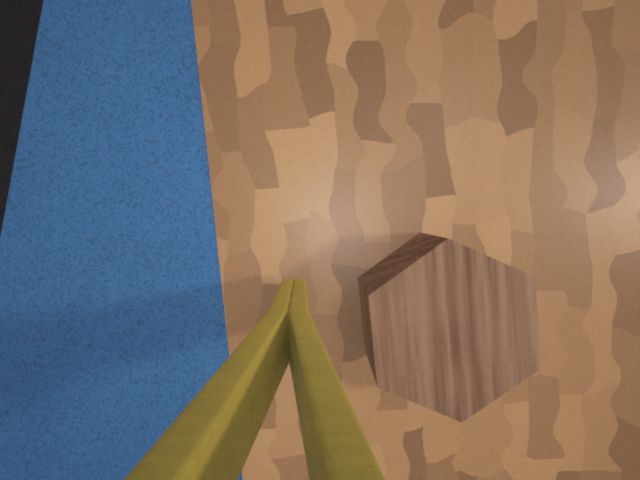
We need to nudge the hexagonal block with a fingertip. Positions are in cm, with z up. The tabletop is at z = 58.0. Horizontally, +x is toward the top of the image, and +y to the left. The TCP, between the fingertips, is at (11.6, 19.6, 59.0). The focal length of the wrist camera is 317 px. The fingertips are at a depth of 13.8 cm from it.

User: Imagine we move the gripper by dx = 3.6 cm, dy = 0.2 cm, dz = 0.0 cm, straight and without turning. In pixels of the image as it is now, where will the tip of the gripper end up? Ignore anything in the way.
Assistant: (288, 221)

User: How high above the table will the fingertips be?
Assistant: 1.0 cm

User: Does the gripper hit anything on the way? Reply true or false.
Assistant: false
